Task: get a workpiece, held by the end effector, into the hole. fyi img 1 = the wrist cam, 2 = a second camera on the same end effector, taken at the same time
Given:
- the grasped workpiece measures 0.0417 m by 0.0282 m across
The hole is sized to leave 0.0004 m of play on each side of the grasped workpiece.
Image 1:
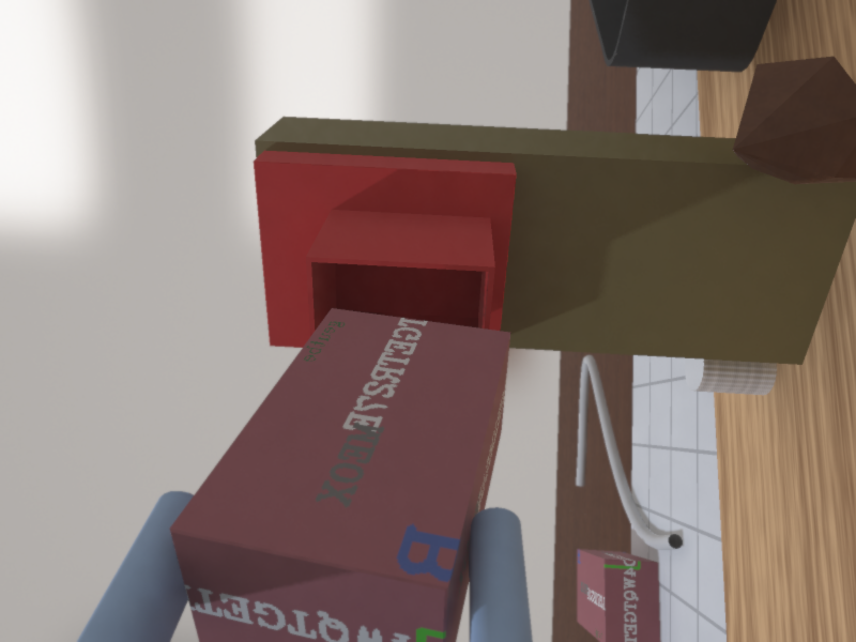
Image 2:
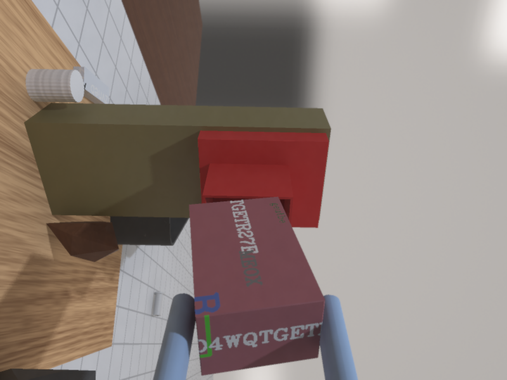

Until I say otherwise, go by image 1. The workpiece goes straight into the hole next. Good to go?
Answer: Not yet. Tilt the workpiece's rear end 10.1 degrees right and 3.5 degrees towards the camera, pivoting on its tip. Shift the workpiece 6.5 mm left and 6.0 mm towards the camera. Then guide it straight in.
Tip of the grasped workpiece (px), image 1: (418, 370)
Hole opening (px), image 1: (399, 320)
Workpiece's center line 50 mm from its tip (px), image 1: (349, 530)
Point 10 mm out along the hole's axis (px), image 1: (395, 340)
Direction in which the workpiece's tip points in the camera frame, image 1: [0.23, -0.49, 0.84]
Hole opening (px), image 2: (247, 222)
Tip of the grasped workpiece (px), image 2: (234, 225)
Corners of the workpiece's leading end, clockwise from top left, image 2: (188, 204), (278, 196), (276, 244), (193, 253)
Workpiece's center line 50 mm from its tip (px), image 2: (252, 300)
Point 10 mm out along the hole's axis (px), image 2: (247, 233)
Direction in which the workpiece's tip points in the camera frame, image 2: [-0.17, -0.48, 0.86]
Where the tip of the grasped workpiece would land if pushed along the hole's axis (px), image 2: (236, 211)
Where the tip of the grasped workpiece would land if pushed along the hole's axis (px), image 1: (421, 344)
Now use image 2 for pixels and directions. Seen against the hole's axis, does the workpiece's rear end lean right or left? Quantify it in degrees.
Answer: Right, 10.3 degrees
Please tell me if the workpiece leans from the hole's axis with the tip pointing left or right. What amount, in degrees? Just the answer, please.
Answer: Left, 10.3 degrees
